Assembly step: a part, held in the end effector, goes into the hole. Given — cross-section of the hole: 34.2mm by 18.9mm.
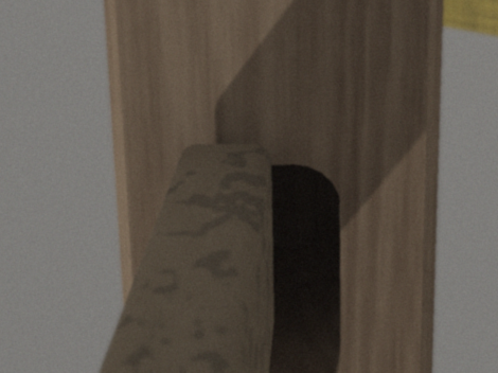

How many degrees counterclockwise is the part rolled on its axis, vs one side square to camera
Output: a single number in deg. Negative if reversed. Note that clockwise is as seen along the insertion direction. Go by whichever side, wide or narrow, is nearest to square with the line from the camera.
+12
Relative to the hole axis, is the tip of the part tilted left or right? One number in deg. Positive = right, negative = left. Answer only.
0
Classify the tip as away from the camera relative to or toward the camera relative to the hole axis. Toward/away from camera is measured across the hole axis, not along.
toward
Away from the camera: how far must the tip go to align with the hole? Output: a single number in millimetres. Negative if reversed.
+7
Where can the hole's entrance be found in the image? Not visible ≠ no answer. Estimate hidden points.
[268, 285]
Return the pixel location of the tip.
[228, 240]
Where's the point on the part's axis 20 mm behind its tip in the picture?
[206, 345]
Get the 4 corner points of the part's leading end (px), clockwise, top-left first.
[183, 145], [267, 145], [271, 329], [191, 329]
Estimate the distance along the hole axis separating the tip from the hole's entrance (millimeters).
3 mm
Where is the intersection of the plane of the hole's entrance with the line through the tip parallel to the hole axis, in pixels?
[231, 228]
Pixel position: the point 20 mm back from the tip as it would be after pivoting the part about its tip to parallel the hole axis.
[205, 345]
